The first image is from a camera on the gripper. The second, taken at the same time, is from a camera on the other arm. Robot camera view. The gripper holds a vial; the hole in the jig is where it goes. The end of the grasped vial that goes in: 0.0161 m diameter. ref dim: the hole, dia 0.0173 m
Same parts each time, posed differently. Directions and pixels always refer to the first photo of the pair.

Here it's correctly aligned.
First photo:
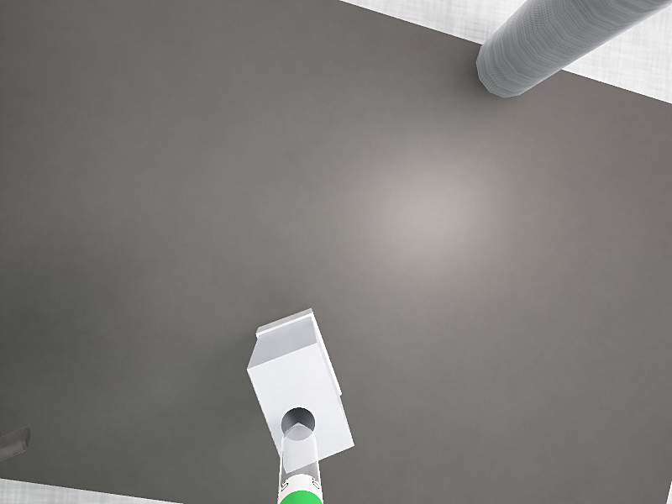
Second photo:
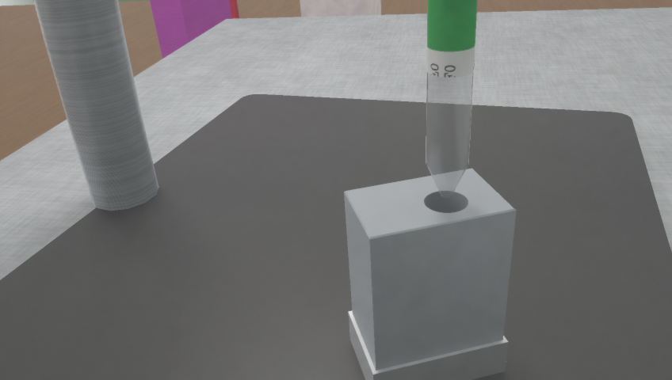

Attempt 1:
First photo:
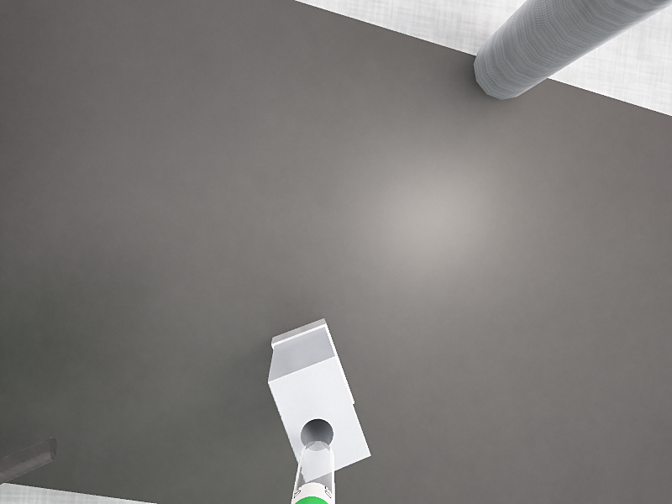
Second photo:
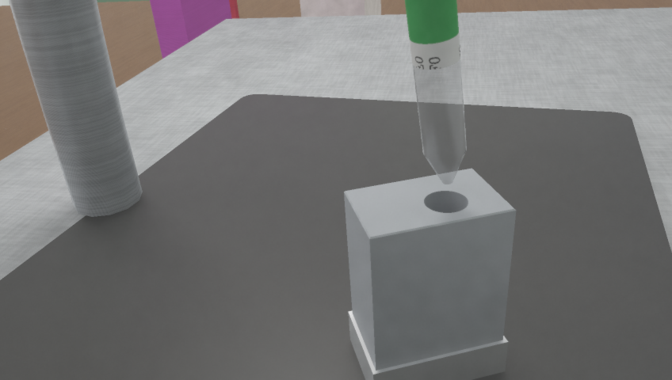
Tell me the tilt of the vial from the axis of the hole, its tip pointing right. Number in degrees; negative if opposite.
+5
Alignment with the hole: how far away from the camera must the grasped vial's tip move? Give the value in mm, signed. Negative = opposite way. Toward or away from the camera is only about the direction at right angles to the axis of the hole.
0
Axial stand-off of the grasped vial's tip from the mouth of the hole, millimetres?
9 mm
